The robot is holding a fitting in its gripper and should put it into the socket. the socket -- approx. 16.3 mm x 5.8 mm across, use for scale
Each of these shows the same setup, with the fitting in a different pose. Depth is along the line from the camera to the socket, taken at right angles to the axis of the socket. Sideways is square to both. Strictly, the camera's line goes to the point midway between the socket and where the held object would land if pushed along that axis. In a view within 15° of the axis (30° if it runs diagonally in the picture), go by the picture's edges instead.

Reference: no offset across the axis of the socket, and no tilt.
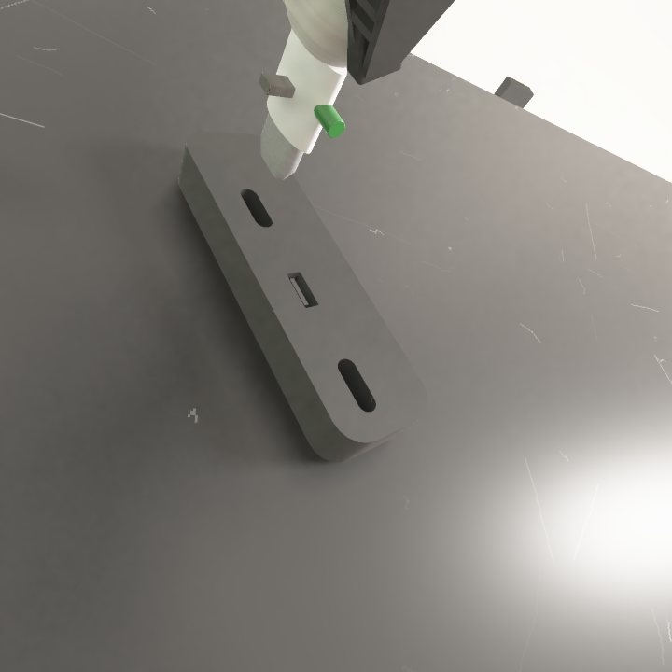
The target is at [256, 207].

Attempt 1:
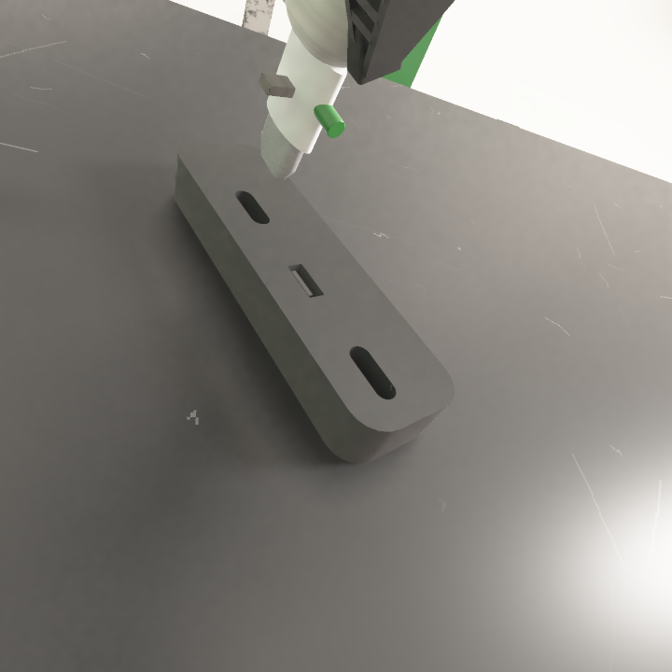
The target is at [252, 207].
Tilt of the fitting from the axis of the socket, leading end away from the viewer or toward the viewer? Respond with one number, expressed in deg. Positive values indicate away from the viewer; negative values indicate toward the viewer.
+7
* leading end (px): [273, 165]
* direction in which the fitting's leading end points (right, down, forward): [-0.42, 0.52, 0.74]

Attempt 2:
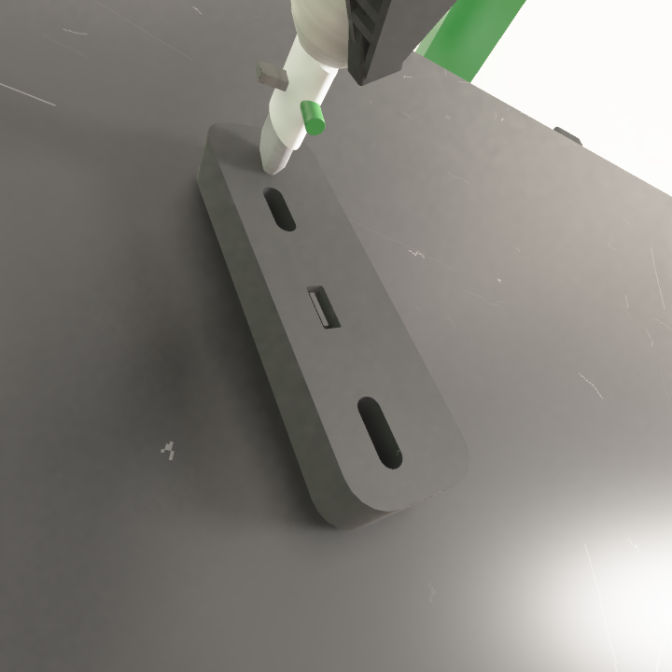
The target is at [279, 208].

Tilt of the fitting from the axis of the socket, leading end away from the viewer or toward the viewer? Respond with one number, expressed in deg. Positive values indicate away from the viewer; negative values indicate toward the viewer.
+3
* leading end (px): [267, 160]
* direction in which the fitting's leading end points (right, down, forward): [-0.46, 0.48, 0.74]

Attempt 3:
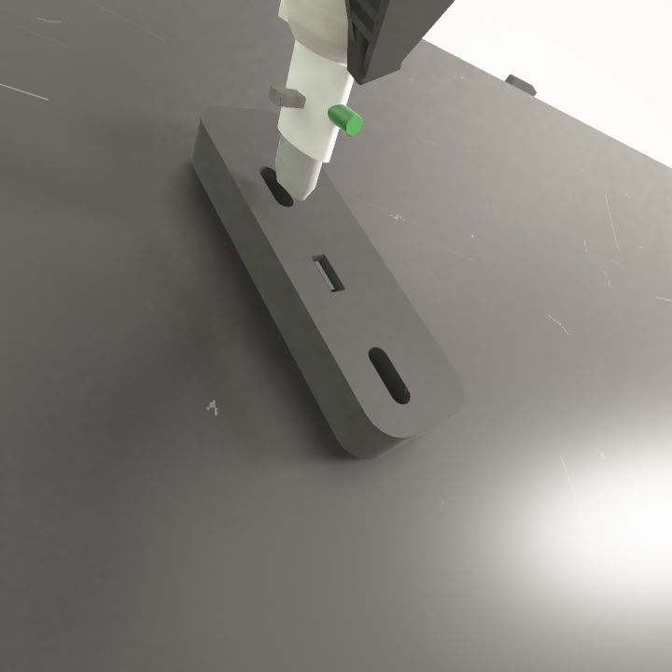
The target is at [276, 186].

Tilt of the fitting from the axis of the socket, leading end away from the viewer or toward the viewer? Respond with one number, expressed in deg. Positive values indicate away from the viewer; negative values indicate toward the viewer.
-10
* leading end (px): [291, 189]
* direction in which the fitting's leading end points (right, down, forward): [-0.30, 0.70, 0.65]

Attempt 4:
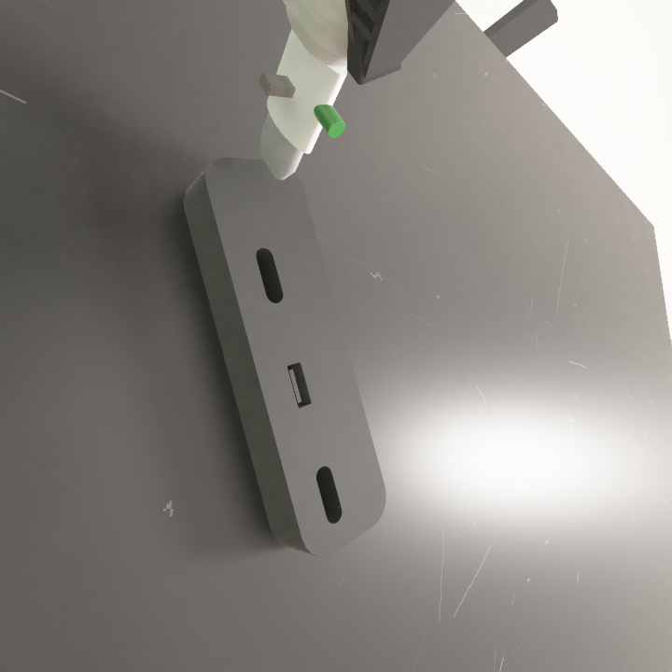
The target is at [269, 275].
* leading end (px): [273, 165]
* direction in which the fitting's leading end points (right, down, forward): [-0.42, 0.52, 0.74]

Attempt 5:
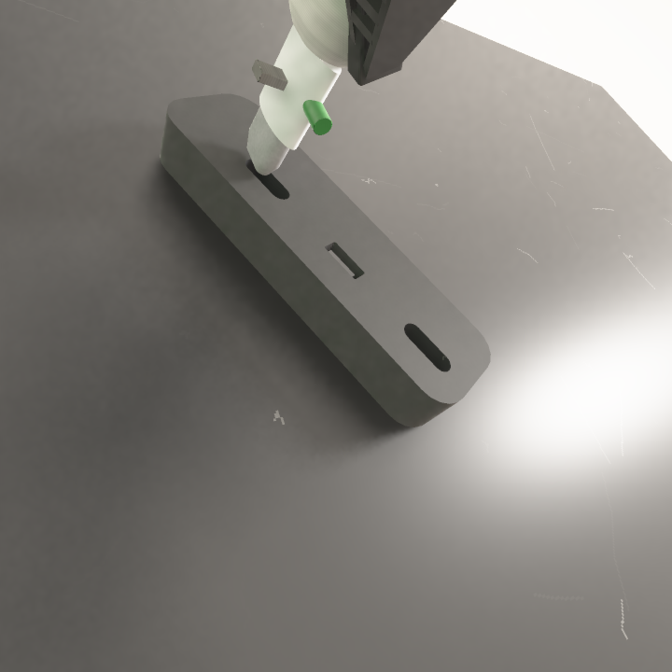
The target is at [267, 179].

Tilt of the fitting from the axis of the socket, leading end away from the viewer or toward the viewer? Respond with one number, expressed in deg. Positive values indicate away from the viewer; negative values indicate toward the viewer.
-3
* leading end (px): [257, 160]
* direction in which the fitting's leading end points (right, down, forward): [-0.53, 0.51, 0.68]

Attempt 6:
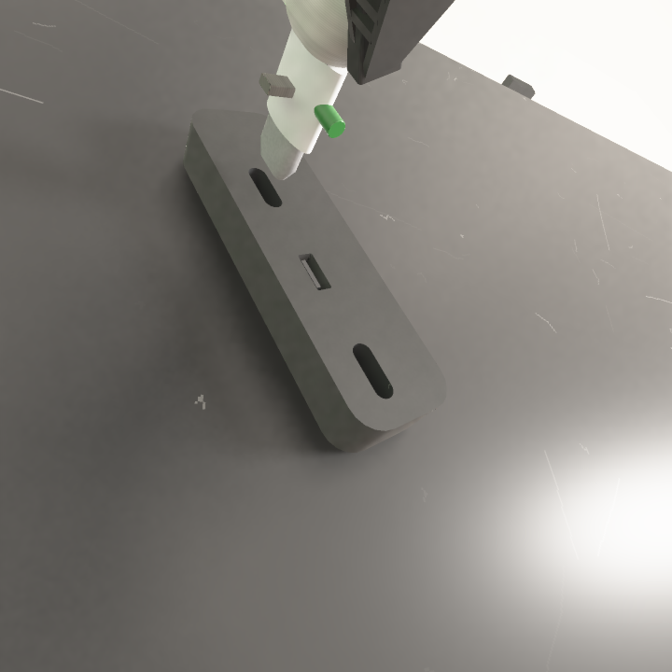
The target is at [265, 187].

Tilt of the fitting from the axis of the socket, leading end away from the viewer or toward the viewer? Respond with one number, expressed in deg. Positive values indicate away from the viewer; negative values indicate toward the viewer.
0
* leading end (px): [273, 165]
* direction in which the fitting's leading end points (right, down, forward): [-0.42, 0.52, 0.74]

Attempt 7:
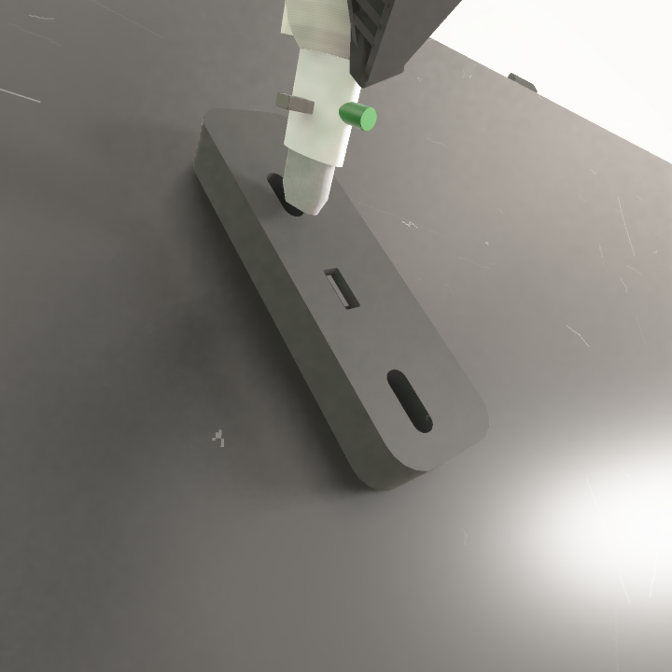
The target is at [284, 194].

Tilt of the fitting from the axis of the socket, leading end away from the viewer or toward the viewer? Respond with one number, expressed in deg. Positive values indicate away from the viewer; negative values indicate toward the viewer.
-22
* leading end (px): [301, 207]
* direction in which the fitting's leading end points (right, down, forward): [-0.24, 0.84, 0.48]
